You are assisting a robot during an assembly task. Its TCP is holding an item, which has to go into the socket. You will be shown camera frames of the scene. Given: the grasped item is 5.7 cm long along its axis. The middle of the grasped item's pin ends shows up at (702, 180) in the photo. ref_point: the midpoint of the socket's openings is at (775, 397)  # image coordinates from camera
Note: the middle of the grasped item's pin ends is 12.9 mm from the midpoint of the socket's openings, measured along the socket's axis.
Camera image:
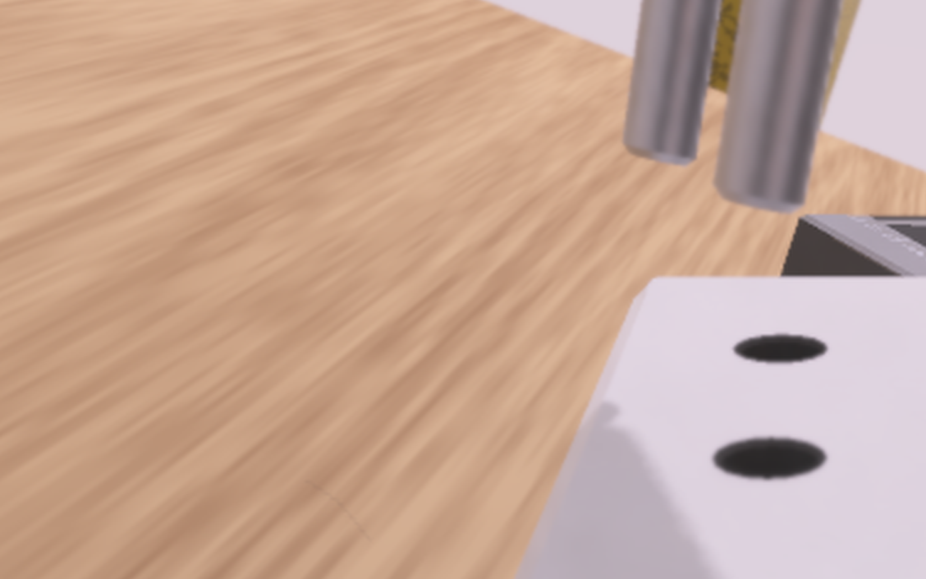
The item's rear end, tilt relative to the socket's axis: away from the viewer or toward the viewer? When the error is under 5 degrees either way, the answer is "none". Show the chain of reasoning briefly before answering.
If it were straight, the item would be seen about 79° from end-on
It's seen about 86° from end-on
Its rear end leans 86 - 79 = 7° away from the viewer, so its leading end points toward the viewer
Answer: Away
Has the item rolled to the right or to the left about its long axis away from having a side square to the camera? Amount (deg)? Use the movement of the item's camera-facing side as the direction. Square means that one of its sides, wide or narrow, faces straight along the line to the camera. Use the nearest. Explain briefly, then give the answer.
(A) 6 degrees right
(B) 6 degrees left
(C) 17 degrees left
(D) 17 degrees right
Across its leading end, its midline runs from (663, 172) to (739, 187)
Square to the camera, that would run from (662, 171) to (741, 188)
So it's rolled about 17° to the right
Answer: D
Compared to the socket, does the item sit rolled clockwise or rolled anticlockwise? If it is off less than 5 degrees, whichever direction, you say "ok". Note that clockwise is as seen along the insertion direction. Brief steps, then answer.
Across its leading end, its midline runs from (663, 172) to (739, 187)
Matched to the socket, that would run from (662, 171) to (741, 188)
So it's rolled about 20° anticlockwise
Answer: Anticlockwise
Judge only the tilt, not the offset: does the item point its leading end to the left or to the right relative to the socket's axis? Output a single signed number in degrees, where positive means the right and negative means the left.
-12
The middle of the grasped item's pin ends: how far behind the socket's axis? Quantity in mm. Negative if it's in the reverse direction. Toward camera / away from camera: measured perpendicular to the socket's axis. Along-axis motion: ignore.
-3.0
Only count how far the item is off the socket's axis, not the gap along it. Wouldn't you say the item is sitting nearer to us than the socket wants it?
Yes
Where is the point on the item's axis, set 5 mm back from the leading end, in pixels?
(718, 77)
